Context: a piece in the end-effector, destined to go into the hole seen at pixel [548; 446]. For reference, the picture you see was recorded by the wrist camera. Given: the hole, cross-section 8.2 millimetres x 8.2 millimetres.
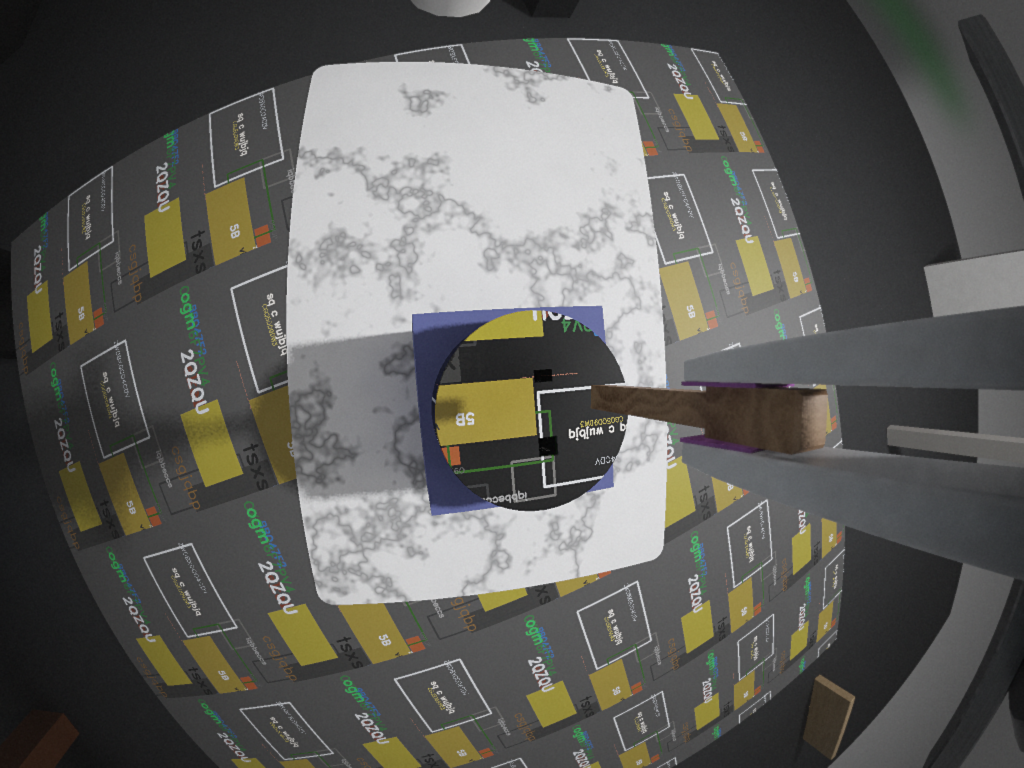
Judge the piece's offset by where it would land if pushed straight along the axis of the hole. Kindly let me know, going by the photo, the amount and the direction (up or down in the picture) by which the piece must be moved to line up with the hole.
Down, 23.9 mm

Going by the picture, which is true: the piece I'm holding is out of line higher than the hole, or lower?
higher

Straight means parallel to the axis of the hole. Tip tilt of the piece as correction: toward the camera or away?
As correction, the tip should be tilted 2° away from the camera.
